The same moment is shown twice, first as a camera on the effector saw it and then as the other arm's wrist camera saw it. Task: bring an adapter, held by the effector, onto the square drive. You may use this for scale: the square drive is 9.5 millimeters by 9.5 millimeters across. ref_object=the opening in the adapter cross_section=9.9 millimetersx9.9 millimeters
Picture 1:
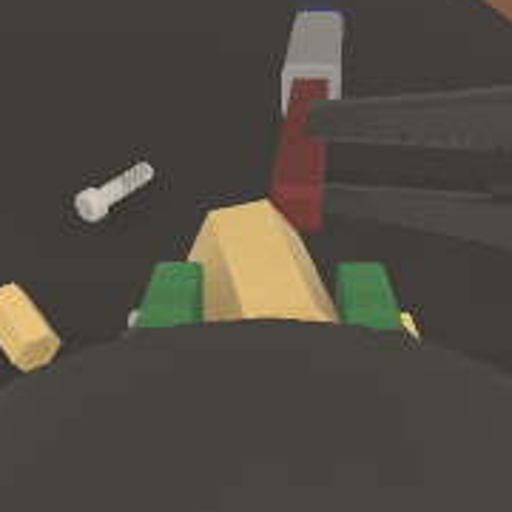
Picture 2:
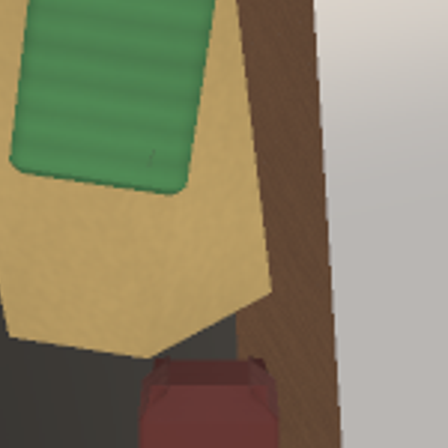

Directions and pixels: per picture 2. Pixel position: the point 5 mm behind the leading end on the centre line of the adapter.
x=124, y=218

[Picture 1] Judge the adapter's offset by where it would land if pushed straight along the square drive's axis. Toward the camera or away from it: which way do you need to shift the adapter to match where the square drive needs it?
Toward

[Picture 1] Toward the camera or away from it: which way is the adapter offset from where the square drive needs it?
Away

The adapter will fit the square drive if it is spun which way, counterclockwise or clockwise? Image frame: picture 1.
clockwise

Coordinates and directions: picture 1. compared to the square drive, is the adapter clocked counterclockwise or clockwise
counterclockwise

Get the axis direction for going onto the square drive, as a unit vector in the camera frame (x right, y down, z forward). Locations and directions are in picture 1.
[0.06, -0.45, 0.89]

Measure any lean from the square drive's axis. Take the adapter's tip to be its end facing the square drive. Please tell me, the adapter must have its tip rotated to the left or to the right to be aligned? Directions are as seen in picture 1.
To the right.

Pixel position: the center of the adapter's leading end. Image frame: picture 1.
x=243, y=246

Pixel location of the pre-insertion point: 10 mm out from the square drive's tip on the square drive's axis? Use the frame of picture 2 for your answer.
x=209, y=231

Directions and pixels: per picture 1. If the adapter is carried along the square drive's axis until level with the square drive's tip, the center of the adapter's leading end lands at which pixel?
x=245, y=237

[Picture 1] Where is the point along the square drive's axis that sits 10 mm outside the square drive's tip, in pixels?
x=292, y=236

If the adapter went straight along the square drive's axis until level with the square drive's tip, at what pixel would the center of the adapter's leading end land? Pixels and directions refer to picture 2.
x=134, y=330

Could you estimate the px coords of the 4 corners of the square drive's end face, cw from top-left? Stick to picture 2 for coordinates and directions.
x=154, y=354, x=263, y=354, x=267, y=390, x=151, y=390

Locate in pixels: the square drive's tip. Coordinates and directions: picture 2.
x=209, y=371

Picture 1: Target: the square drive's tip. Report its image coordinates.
x=295, y=212

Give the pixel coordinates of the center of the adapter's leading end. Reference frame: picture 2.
x=134, y=276

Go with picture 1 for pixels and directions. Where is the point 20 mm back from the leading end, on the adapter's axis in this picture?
x=267, y=310

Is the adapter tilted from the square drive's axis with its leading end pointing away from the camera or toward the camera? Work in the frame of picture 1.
Toward

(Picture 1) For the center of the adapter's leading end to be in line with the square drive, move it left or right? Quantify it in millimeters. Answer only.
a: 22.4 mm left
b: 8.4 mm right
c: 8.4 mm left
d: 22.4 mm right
b

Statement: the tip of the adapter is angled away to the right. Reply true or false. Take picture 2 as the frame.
true

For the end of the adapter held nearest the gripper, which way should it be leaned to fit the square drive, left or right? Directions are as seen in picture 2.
right

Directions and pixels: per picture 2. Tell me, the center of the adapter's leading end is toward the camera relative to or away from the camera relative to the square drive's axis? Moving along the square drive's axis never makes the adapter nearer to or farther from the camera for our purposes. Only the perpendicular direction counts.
Away

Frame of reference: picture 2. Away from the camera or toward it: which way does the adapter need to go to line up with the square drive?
toward
